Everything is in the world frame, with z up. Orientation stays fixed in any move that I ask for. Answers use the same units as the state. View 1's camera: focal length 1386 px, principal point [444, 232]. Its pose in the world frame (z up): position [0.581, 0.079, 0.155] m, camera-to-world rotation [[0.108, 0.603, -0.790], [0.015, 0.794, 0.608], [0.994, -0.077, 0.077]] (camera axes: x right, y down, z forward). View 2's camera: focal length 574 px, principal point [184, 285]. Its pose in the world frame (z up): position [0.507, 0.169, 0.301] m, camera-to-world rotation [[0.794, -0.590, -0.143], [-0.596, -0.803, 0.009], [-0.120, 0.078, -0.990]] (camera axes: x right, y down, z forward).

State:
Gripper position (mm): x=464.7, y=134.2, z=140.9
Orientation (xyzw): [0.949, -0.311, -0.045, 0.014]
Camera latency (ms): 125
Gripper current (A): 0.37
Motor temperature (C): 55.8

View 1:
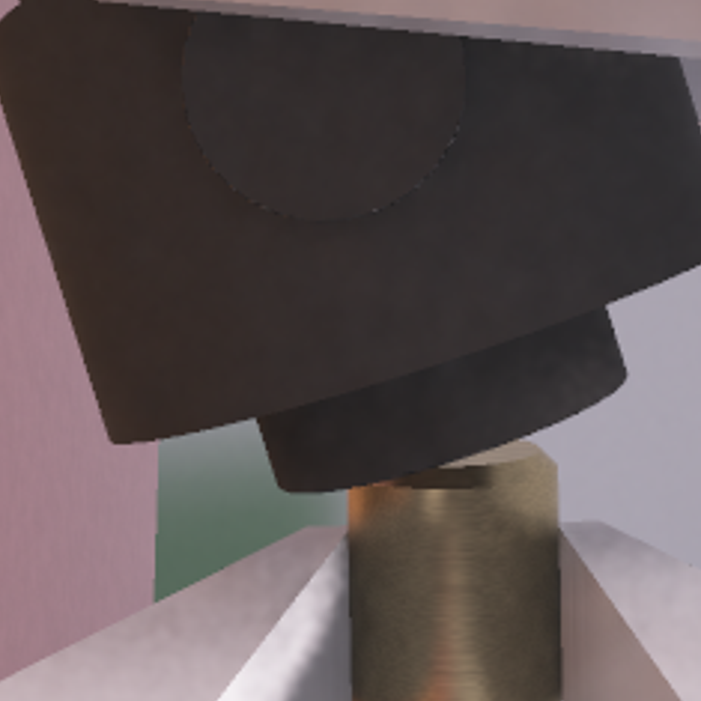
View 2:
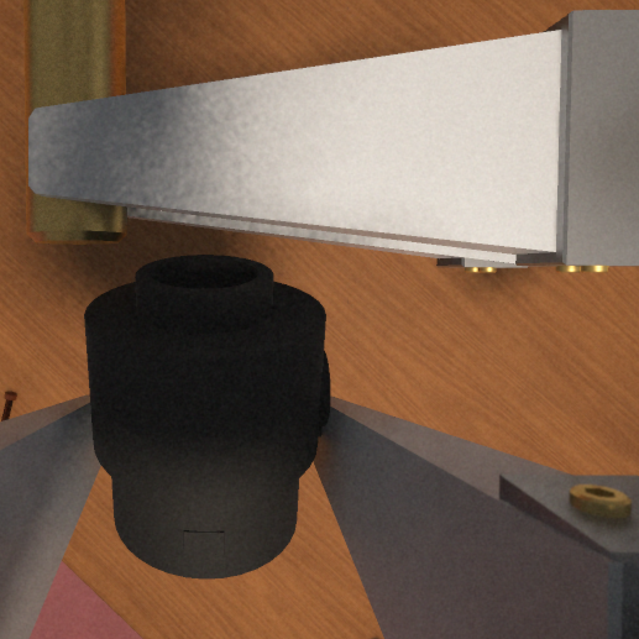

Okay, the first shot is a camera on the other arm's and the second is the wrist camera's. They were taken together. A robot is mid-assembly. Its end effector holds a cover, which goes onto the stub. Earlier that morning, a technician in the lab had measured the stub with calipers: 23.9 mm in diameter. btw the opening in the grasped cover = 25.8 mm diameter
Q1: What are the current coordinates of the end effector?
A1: x=464.7, y=134.2, z=140.9
